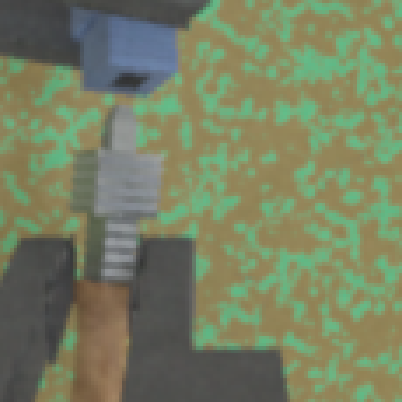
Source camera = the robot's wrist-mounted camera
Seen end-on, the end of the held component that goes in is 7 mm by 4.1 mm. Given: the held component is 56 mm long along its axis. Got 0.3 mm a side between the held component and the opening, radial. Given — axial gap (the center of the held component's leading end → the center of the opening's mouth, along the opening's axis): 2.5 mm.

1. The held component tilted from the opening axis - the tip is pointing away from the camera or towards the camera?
towards
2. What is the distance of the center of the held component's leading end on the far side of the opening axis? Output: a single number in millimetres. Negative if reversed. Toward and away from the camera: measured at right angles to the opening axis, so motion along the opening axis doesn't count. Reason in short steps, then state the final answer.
Tip at (121, 106), opening at (129, 81)
Gap along the axis ≈ 2.5 mm
Pushed straight in, it lands at (121, 91)
Its miss has a component of 10.1 px away from the camera
Scale that way ≈ 1.87 px/mm
Offset = 10.1 / 1.87 = 5.4 mm
Answer: 5.4
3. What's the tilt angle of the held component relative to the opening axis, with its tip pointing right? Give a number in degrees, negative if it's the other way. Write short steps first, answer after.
Tip at (121, 106)
30 mm back along its center line: (106, 285)
If it were straight, that would be at (123, 285)
The difference has a component of 17.7 px left
At about 6.08 px/mm, that's 17.7 / 6.08 = 2.9 mm
Its back end leans asin(2.9 / 30) = 6° that way, so its tip points right
Answer: 6
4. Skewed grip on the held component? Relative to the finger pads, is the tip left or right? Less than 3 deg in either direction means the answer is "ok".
right
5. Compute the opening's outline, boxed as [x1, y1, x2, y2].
[108, 73, 150, 89]
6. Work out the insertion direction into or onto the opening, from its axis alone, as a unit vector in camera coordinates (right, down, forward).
[-0.02, -0.99, 0.13]
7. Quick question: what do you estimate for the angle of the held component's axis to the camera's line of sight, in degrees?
84 deg
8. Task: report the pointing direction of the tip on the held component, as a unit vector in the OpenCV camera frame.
[0.09, -0.99, -0.04]
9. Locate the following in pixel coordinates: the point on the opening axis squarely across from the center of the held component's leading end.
(129, 96)
